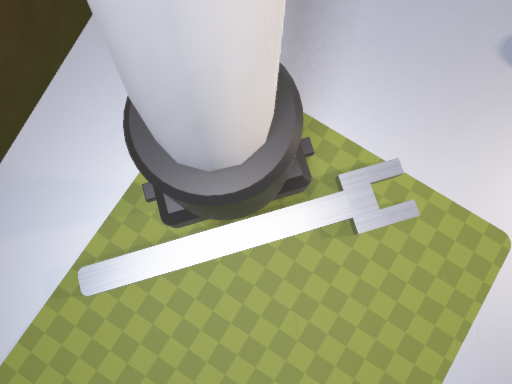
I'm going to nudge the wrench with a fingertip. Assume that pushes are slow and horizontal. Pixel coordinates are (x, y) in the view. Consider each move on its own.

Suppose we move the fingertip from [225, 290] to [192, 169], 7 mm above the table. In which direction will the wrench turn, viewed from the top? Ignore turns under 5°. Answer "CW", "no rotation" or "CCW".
CW

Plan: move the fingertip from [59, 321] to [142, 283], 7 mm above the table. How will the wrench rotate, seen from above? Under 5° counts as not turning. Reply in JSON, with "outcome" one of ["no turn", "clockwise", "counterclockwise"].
{"outcome": "no turn"}

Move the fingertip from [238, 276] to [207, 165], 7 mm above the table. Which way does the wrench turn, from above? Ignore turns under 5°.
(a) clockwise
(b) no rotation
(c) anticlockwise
a

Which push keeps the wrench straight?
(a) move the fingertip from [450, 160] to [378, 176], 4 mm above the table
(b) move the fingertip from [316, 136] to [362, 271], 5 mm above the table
(a)

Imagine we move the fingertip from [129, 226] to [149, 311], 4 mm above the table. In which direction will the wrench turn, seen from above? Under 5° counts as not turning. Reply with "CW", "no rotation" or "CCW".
CCW

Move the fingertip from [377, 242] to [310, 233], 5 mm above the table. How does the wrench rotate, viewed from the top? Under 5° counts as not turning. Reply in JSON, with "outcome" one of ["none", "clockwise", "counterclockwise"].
{"outcome": "none"}
